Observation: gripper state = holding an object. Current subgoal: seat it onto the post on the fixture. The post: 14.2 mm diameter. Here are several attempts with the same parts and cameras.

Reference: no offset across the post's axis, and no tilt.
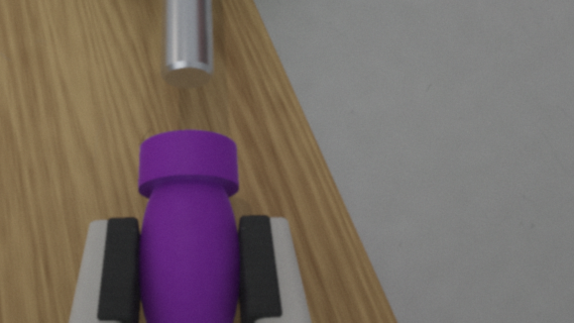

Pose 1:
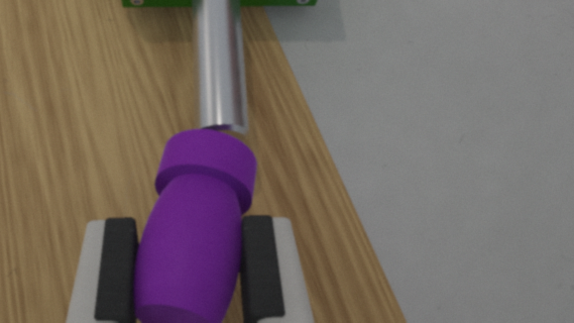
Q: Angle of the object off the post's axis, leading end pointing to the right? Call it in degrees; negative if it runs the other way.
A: +12

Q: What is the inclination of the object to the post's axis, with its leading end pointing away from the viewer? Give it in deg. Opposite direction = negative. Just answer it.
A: +16
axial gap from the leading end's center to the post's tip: 5.2 mm

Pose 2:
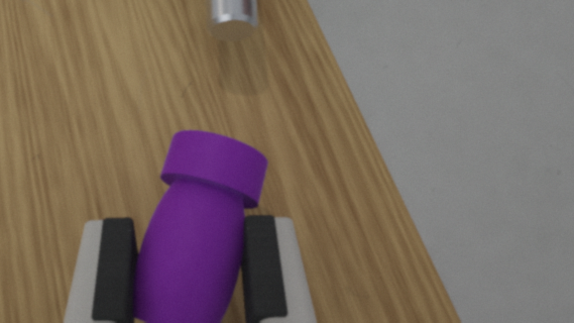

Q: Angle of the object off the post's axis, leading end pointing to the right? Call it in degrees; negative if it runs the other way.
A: +17
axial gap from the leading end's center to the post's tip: 33.4 mm

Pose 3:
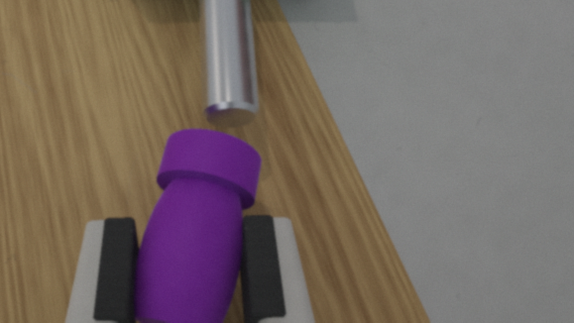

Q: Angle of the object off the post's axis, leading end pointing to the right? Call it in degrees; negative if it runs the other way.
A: +14

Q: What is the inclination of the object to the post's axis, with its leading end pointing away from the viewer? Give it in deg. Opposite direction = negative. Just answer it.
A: +4
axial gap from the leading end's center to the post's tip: 7.0 mm

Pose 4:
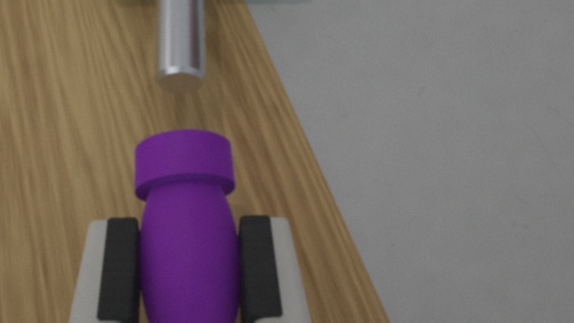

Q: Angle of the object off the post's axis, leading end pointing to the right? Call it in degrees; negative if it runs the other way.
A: -3

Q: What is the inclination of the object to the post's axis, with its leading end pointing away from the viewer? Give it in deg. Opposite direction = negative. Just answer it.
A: 0
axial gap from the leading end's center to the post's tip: 20.1 mm

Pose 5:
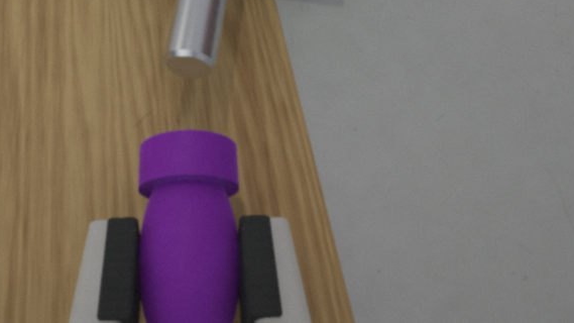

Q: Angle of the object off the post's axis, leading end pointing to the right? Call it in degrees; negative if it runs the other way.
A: -10

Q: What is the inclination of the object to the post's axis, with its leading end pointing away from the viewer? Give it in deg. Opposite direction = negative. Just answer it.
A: +1
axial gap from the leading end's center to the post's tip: 21.3 mm

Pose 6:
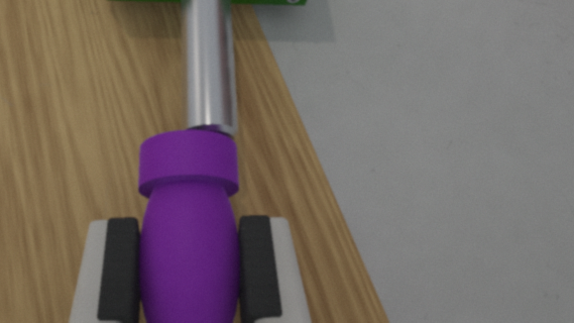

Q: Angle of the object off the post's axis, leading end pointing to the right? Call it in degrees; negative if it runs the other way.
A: 0

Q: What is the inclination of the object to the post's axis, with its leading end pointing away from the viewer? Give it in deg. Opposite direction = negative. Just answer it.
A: 0
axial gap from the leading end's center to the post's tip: 2.3 mm

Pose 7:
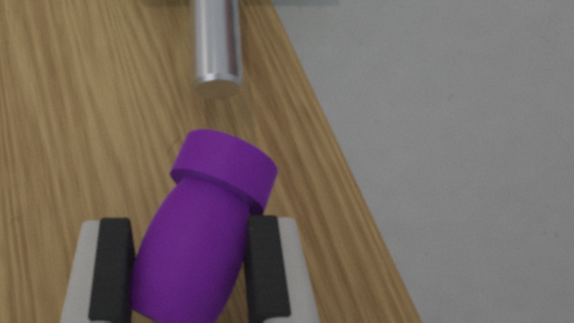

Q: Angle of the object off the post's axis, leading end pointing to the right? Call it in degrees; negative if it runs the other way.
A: +24
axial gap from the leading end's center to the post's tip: 19.2 mm
